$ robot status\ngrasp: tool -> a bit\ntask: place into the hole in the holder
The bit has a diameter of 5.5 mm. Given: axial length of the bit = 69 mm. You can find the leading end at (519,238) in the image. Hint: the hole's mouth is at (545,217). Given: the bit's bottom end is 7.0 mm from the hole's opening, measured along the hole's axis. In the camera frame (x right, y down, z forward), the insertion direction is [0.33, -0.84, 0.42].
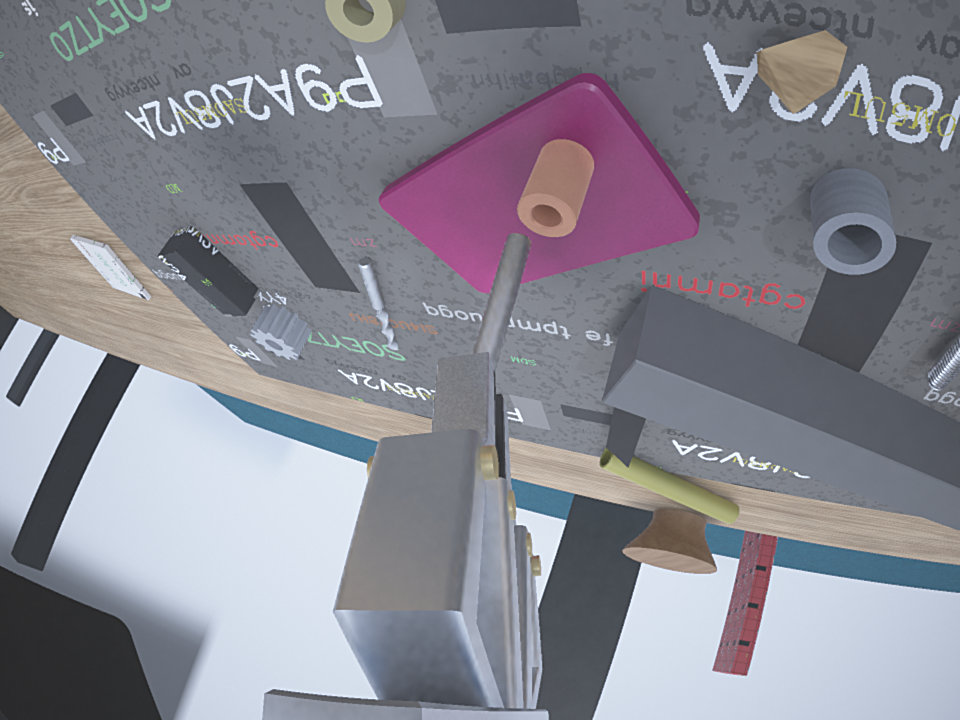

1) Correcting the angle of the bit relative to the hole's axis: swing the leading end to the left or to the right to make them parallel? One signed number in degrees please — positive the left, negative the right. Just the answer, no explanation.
-5
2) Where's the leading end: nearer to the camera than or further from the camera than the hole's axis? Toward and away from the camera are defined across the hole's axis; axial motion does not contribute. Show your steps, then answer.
Leading end at (519,238), hole at (545,217)
Gap along the axis ≈ 7.0 mm
Pushed straight in, it lands at (528,215)
Its miss has a component of 4.6 px further from the camera
Scale that way ≈ 2.97 px/mm
Offset = 4.6 / 2.97 = 1.5 mm
Final answer: Further
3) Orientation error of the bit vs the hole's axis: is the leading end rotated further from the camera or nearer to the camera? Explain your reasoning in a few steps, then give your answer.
Leading end at (519,238)
20 mm back along its center line: (495,322)
If it were straight, that would be at (489,313)
The difference has a component of 7.5 px further from the camera
At about 2.51 px/mm, that's 7.5 / 2.51 = 3.0 mm
Its rear end leans asin(3.0 / 20) = 9° that way, so its leading end points nearer to the camera
Final answer: Nearer
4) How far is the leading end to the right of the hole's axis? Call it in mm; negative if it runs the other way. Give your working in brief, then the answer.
Leading end at (519,238), hole at (545,217)
Gap along the axis ≈ 7.0 mm
Pushed straight in, it lands at (528,215)
Its miss has a component of 16.4 px to the left
Scale that way ≈ 4.56 px/mm
Offset = 16.4 / 4.56 = 3.6 mm
Final answer: -3.6
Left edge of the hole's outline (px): (531,211)
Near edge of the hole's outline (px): (549,207)
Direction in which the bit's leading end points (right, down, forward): [0.27, -0.92, 0.28]
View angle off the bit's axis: 60°
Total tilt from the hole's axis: 10°
